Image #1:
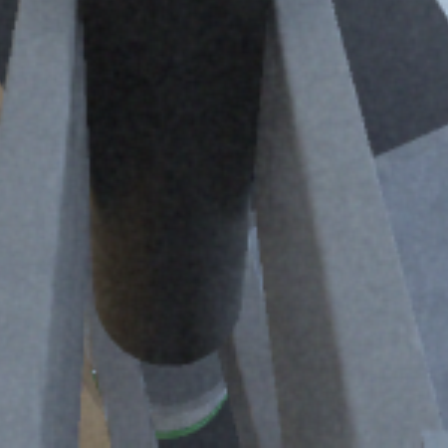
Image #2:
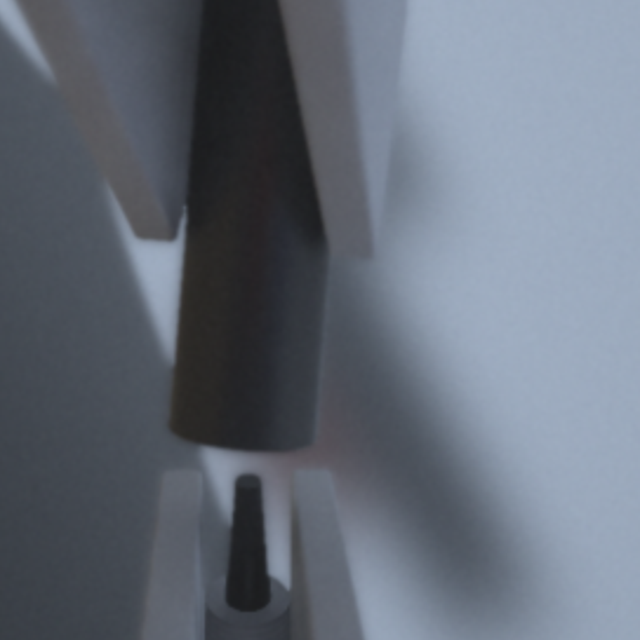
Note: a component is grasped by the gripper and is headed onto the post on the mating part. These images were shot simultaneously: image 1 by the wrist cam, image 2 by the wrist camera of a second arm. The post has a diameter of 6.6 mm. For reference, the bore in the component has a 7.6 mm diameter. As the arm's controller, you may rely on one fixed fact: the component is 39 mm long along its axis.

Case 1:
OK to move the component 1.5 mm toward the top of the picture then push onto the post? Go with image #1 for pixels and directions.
No. Tilt the component's rear end 19° toward the bottom of the picture, pivoting on its leading end. Then make that move, and guide it straight on.
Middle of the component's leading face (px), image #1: (168, 290)
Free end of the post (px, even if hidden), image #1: (168, 273)
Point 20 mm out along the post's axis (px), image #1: (171, 226)
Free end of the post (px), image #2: (248, 480)
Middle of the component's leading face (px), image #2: (242, 437)
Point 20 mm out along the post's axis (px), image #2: (249, 202)
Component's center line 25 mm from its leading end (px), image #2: (273, 57)
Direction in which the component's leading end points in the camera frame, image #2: [-0.08, 1.00, 0.00]
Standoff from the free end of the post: 4.2 mm
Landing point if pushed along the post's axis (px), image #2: (242, 492)
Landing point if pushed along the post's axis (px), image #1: (167, 297)
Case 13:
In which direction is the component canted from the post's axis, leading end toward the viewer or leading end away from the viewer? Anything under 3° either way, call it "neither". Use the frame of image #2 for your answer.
Toward
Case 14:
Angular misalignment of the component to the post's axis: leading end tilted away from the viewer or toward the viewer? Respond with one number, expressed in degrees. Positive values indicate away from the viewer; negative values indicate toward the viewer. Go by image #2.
-19
